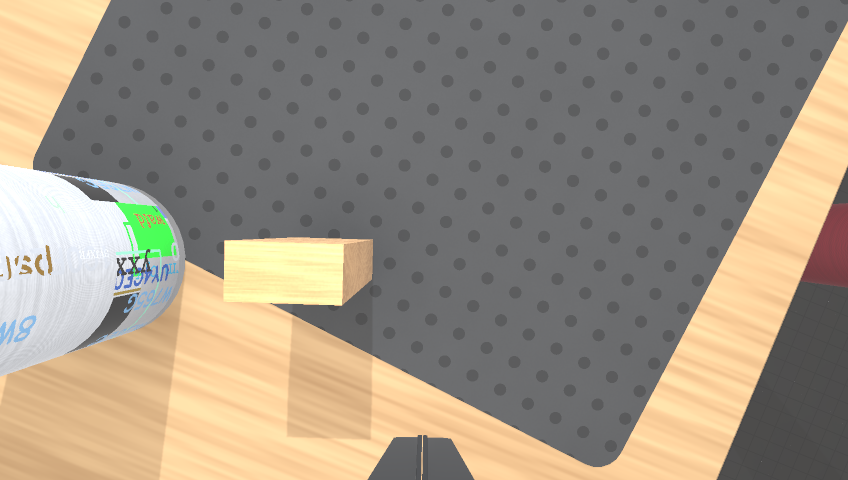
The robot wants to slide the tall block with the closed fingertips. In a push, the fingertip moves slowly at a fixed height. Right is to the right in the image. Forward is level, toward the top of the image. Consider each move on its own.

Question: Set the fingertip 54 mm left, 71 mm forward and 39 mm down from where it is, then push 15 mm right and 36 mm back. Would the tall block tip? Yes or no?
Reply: Yes

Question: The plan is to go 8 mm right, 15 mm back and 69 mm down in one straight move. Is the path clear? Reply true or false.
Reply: true

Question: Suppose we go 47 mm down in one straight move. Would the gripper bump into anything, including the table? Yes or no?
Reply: No
